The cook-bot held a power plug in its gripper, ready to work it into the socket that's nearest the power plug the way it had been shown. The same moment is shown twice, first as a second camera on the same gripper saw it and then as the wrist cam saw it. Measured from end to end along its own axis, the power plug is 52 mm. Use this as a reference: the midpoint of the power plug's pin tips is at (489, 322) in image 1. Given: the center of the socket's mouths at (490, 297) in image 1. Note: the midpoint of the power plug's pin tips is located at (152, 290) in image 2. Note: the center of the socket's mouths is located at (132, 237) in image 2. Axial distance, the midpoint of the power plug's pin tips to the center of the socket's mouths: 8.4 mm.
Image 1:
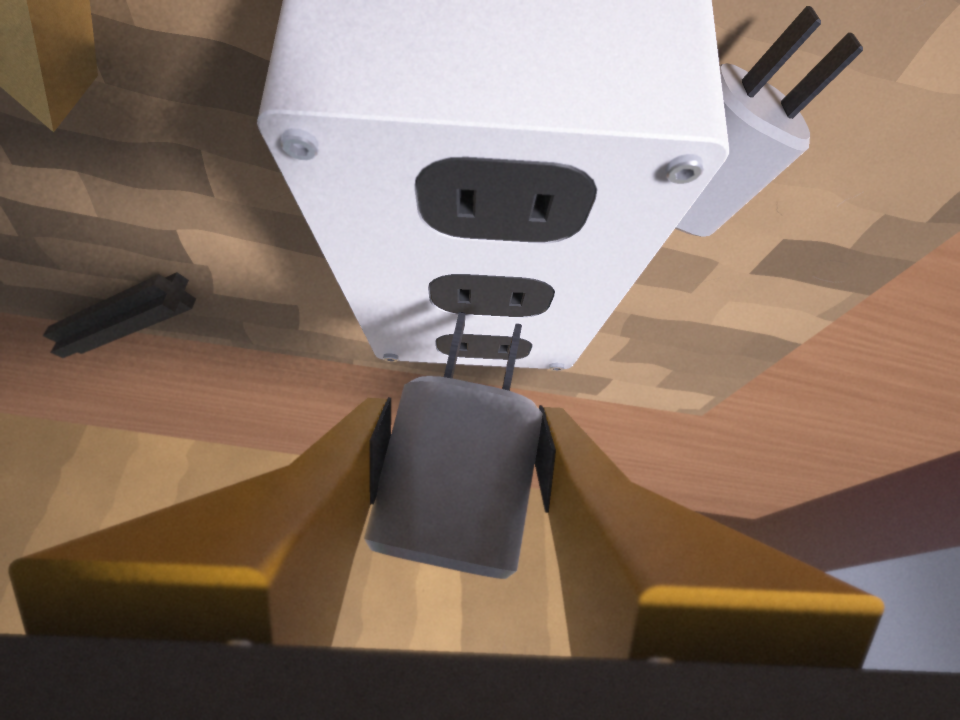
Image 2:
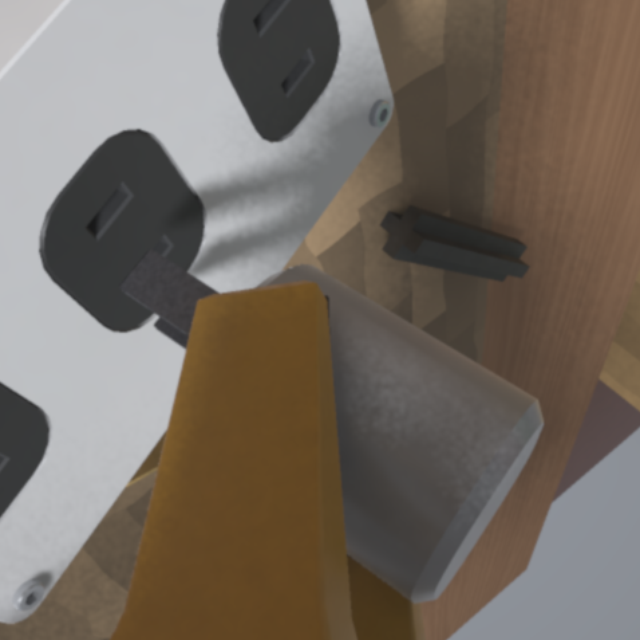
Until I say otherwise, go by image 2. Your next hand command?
Tilt the power plug's tail end 4° up in the image and 8° towards the camera, pivoting on its tip. Shift the power plug 5.0 mm up in the image and 1.1 mm away from the camera. Then slide it straight in.
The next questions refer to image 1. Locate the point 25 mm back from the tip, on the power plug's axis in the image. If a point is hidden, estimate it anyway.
(467, 430)
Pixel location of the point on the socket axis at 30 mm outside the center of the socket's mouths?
(485, 421)
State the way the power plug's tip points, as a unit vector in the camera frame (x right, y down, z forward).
[0.20, -0.92, 0.33]
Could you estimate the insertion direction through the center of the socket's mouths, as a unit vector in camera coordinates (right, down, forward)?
[0.04, -0.95, 0.30]
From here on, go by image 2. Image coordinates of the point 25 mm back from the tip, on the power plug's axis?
(300, 388)
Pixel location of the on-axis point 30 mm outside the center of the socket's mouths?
(298, 324)
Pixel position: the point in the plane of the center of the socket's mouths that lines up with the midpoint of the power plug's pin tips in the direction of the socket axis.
(110, 266)
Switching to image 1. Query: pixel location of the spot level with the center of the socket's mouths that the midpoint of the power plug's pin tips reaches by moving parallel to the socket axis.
(491, 288)
